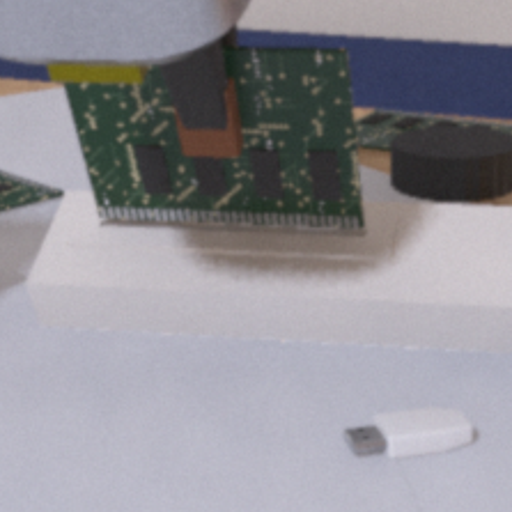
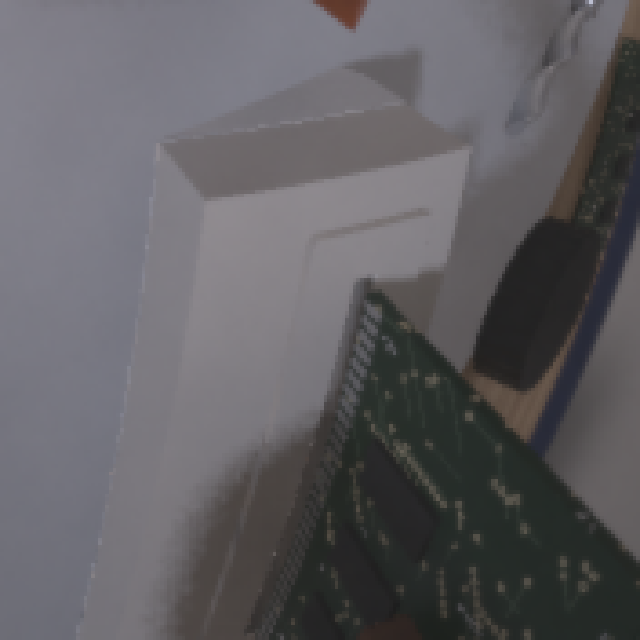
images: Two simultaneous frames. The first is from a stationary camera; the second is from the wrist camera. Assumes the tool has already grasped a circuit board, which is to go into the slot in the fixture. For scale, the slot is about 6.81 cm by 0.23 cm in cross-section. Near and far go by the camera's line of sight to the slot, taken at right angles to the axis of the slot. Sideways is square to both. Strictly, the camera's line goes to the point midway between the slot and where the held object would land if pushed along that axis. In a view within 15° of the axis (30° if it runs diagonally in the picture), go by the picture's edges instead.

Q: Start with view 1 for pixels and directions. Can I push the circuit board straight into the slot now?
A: Yes. It's lined up and straight, so push it straight in.
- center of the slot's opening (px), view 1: [231, 227]
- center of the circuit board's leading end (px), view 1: [230, 221]
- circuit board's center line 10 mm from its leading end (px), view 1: [224, 191]
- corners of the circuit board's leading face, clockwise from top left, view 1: [106, 214], [359, 224], [358, 229], [104, 218]
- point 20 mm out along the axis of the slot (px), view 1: [219, 165]
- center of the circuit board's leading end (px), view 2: [312, 497]
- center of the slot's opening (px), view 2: [306, 488]
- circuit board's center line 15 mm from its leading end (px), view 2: [359, 575]
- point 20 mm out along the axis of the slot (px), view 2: [369, 592]
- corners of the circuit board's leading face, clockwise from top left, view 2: [364, 301], [376, 297], [262, 635], [252, 638]
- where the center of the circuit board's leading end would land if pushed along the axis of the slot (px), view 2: [306, 488]
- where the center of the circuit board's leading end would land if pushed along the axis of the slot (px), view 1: [231, 227]
